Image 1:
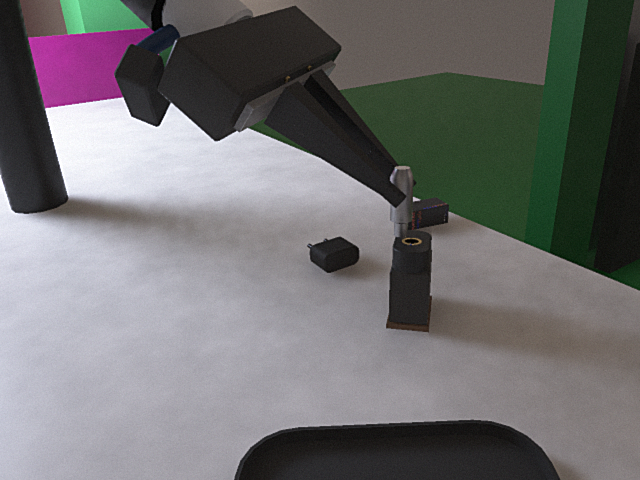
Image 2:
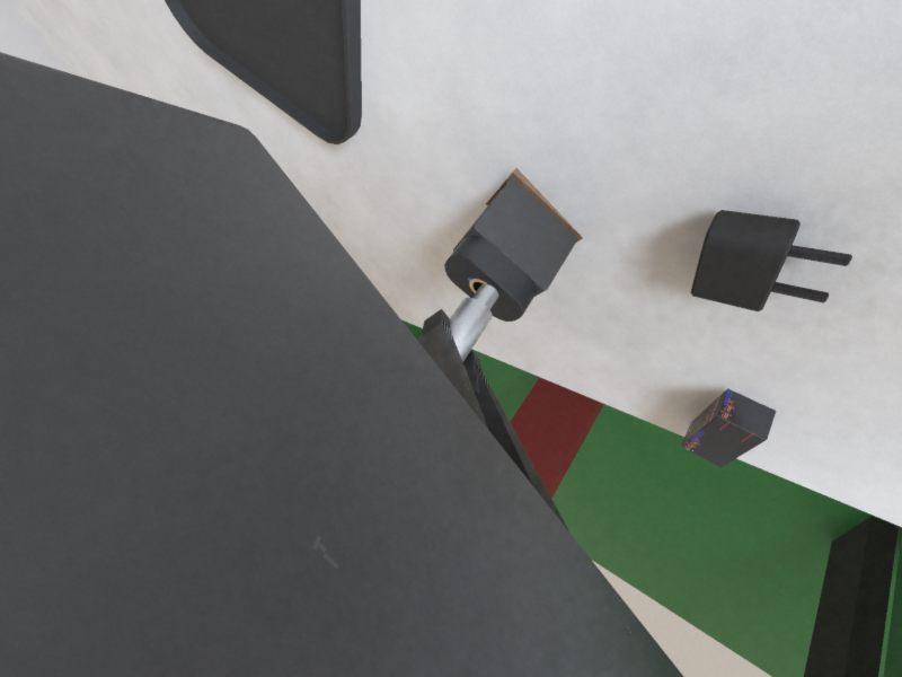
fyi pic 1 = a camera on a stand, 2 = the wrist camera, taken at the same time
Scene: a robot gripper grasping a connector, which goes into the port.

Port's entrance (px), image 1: (411, 241)
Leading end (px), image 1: (400, 236)
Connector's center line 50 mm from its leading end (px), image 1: (402, 173)
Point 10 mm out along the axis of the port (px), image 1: (412, 229)
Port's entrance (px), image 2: (481, 289)
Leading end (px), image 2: (490, 289)
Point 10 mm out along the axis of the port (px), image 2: (472, 302)
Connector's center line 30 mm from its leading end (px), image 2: (460, 334)
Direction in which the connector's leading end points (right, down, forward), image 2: [0.53, -0.75, 0.40]
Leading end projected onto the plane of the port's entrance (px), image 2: (493, 286)
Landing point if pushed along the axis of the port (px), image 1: (400, 239)

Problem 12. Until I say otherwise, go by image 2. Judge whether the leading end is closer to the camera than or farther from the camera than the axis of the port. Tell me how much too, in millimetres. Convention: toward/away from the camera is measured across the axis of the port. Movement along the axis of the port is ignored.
Closer, 8 mm

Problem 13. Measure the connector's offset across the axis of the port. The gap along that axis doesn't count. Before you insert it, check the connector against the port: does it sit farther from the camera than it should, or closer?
Closer

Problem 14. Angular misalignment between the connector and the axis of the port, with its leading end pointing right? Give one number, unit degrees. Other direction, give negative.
0
